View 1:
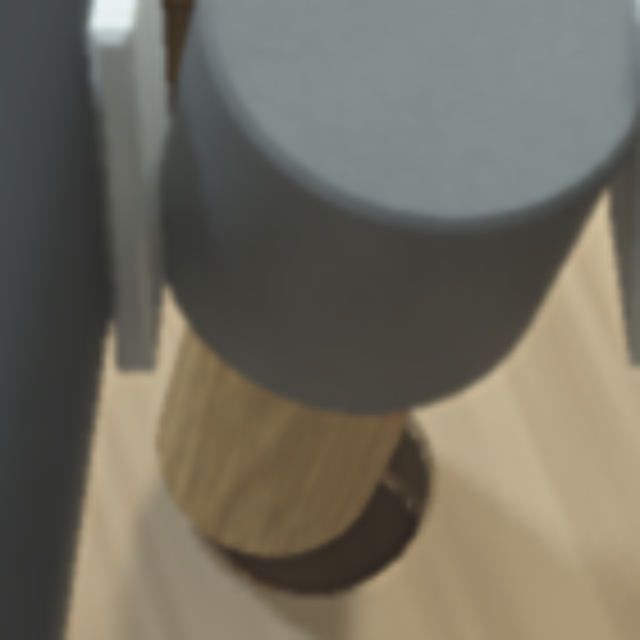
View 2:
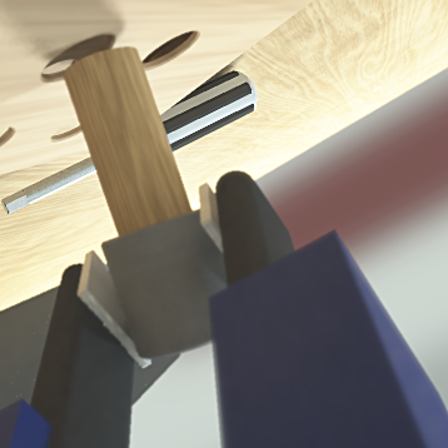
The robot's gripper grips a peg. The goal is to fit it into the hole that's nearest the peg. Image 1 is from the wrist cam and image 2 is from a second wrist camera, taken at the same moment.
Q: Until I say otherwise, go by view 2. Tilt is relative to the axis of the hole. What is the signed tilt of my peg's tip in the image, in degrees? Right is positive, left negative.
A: 11°
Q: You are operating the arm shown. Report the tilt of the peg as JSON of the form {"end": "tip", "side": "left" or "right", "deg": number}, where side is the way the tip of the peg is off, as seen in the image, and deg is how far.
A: {"end": "tip", "side": "right", "deg": 11}
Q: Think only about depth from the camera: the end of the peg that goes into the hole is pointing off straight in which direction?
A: Toward the camera
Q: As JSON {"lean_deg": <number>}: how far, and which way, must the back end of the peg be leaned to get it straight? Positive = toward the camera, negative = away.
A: {"lean_deg": 3}
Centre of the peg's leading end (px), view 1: (268, 445)
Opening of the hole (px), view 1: (315, 481)
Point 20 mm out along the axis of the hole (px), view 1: (304, 352)
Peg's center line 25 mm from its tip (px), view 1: (333, 277)
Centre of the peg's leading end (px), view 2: (100, 62)
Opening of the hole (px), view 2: (78, 59)
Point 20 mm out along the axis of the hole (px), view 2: (132, 154)
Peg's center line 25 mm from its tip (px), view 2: (144, 192)
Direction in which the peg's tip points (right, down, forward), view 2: [-0.33, -0.95, -0.01]
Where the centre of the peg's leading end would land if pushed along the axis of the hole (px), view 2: (93, 51)
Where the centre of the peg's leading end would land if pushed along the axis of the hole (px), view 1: (270, 459)
